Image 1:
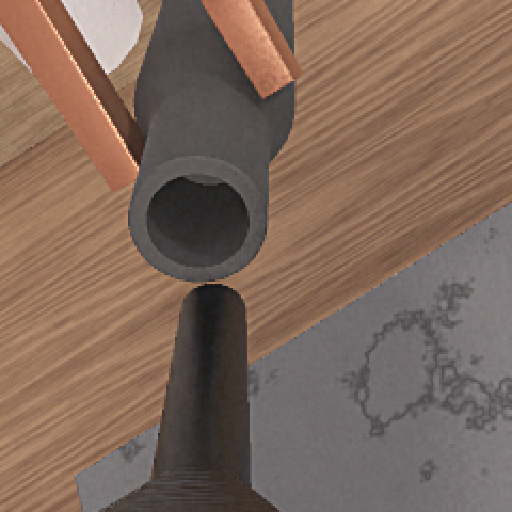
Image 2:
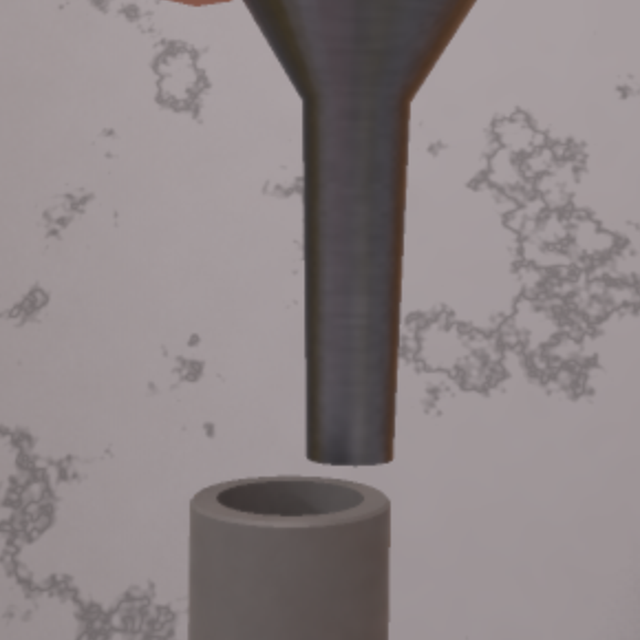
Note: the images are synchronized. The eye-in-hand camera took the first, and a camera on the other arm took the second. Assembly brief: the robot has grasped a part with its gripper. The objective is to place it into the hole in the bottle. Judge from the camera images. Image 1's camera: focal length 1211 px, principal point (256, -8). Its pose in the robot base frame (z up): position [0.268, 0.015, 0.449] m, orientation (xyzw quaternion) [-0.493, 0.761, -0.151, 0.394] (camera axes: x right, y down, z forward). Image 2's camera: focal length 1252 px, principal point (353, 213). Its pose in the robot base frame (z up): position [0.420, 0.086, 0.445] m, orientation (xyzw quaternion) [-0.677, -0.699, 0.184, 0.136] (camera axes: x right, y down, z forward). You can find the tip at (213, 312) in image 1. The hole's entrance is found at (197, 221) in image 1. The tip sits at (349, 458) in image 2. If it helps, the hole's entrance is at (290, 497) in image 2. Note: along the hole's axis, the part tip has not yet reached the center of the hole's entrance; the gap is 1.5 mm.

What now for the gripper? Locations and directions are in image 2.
Shift the part 6.7 mm left and 13.7 mm closer to the camera. Then slide it straight in.
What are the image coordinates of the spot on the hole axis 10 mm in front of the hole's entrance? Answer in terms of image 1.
(193, 252)
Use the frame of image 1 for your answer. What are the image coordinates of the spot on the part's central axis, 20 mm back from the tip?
(207, 391)
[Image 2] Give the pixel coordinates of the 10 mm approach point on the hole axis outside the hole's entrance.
(291, 405)
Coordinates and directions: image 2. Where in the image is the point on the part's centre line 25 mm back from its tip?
(353, 250)
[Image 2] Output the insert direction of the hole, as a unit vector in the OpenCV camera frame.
[-0.01, 1.00, 0.01]
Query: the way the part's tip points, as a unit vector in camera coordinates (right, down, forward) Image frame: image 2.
[-0.02, 1.00, -0.02]
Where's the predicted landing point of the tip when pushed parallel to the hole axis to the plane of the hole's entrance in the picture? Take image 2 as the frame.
(349, 470)
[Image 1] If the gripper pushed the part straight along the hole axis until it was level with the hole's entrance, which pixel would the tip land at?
(214, 307)
